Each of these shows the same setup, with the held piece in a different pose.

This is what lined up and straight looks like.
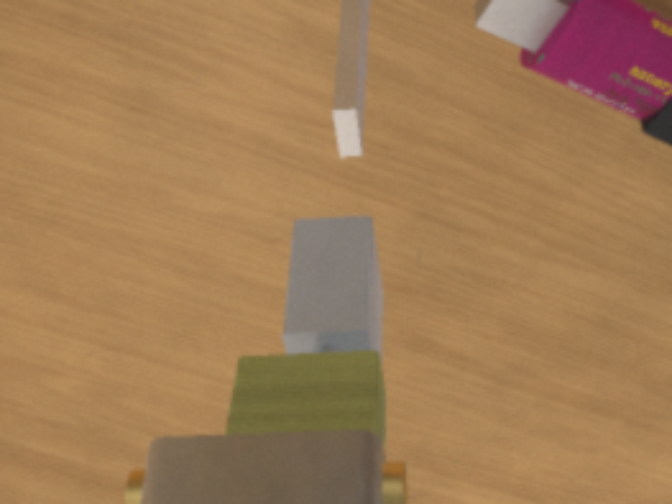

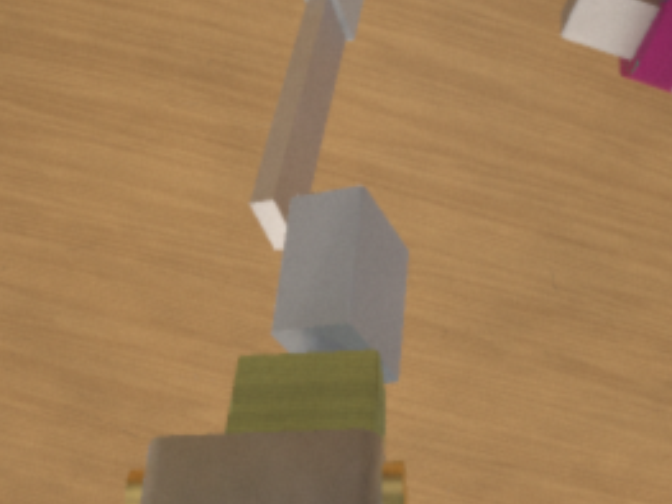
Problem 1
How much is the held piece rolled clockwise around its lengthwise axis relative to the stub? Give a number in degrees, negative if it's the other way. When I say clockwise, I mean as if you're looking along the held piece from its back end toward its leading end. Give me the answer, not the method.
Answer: -4
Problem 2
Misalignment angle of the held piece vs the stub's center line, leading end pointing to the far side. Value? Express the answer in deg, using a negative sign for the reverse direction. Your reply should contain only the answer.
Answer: -9
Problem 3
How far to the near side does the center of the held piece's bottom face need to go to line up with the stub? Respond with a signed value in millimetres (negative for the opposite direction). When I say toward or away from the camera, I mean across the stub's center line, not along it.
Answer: -5
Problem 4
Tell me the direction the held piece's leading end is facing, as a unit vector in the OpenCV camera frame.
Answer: [0.07, -0.91, 0.40]

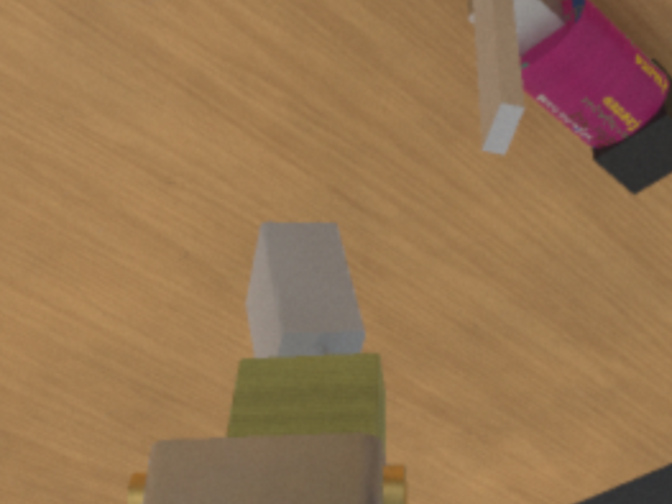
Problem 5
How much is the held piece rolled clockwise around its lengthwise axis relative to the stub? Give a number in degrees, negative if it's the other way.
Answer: +1
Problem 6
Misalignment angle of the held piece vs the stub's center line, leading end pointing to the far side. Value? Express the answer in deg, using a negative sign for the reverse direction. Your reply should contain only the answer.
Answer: +3
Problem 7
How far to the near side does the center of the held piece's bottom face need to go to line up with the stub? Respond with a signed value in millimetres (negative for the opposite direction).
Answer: +7
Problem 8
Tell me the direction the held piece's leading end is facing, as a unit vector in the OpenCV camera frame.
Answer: [-0.22, -0.79, 0.57]

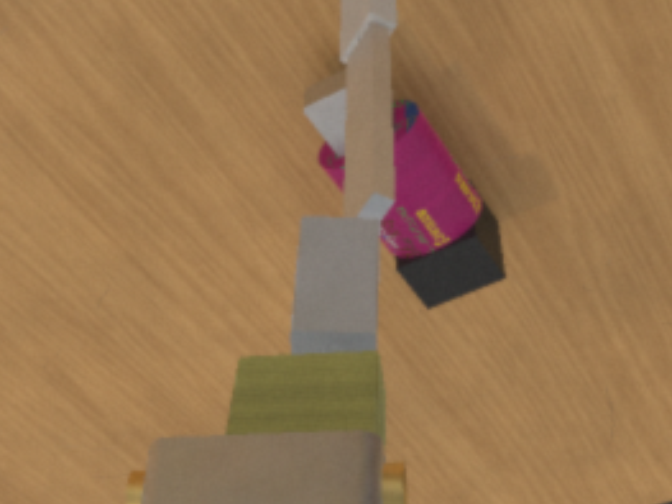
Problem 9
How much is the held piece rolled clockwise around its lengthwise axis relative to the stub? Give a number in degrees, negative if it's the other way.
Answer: -26
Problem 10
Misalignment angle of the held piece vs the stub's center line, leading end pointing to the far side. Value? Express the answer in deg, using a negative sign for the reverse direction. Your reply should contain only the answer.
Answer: -4
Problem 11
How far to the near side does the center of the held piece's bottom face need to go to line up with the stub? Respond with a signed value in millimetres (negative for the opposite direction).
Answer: -2
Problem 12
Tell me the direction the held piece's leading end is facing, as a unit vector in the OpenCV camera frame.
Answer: [0.01, -0.82, 0.58]
